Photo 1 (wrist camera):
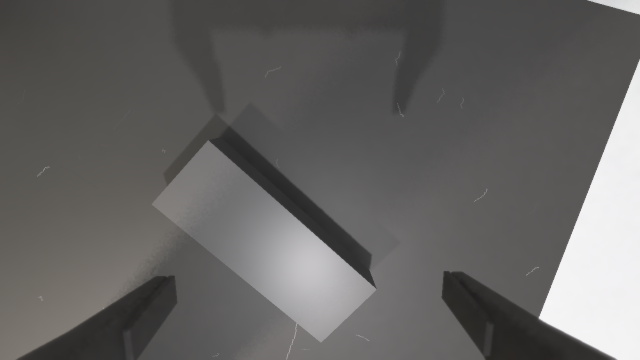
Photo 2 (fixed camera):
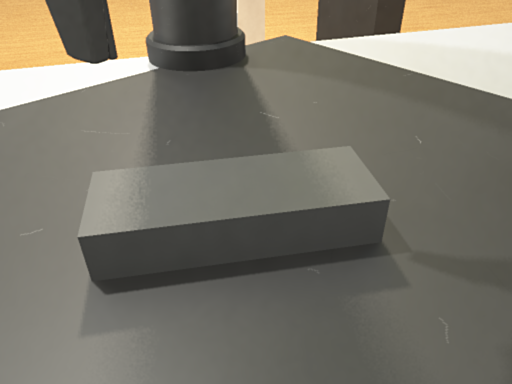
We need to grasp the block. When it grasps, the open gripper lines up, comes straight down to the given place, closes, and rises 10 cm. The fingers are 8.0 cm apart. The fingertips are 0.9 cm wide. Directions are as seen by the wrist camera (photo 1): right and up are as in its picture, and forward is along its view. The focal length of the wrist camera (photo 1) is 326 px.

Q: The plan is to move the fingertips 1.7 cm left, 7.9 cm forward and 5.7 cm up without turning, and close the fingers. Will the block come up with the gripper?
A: No.

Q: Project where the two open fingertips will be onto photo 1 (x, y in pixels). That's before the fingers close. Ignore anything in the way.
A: (209, 134) and (357, 134)
